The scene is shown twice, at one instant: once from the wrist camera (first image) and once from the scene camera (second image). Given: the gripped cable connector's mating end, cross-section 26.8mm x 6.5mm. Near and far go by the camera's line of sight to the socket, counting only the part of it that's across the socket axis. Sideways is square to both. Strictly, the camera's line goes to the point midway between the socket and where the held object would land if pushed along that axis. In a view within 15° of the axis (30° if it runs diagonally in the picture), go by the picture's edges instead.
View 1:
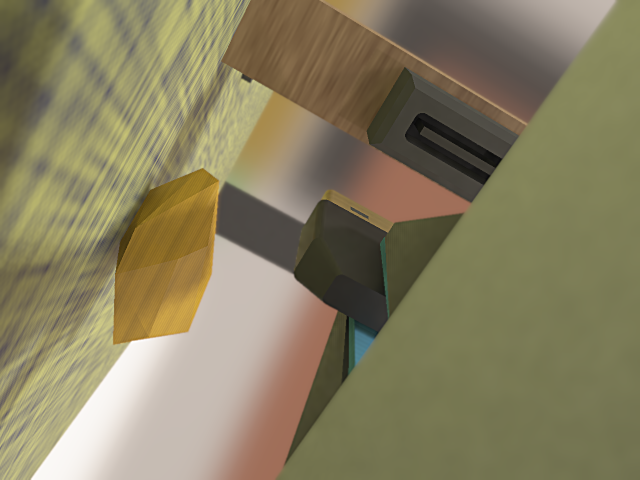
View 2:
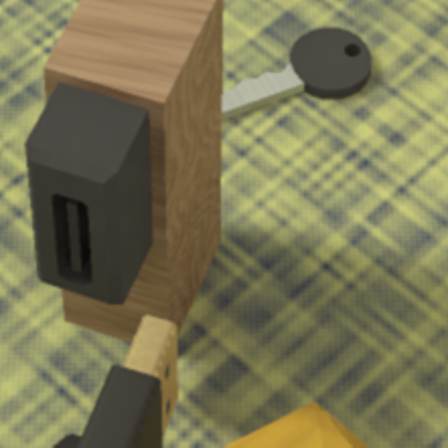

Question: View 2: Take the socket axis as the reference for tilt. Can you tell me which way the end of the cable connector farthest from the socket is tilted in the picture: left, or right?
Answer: Right
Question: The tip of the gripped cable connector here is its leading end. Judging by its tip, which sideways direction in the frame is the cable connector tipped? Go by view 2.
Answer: Left
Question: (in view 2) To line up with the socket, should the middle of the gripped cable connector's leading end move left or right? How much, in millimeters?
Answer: 23.8 mm left
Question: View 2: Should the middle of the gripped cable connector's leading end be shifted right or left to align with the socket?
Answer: left
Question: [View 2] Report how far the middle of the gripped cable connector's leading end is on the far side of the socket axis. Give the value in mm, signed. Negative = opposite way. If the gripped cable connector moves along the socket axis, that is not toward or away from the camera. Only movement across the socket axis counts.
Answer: +4.4
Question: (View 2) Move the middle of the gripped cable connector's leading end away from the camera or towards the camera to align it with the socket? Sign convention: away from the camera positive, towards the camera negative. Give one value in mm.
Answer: -4.4
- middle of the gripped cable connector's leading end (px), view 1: (374, 228)
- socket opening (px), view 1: (462, 154)
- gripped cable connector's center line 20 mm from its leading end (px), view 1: (378, 269)
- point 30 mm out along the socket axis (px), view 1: (494, 194)
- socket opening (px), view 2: (72, 241)
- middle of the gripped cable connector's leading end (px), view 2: (161, 358)
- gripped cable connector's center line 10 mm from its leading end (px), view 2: (142, 404)
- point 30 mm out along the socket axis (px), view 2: (4, 375)
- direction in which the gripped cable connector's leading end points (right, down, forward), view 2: [0.31, -0.67, 0.67]
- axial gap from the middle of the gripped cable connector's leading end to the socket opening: 11.1 mm
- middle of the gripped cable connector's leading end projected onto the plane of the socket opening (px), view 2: (183, 309)
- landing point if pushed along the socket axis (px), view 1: (372, 211)
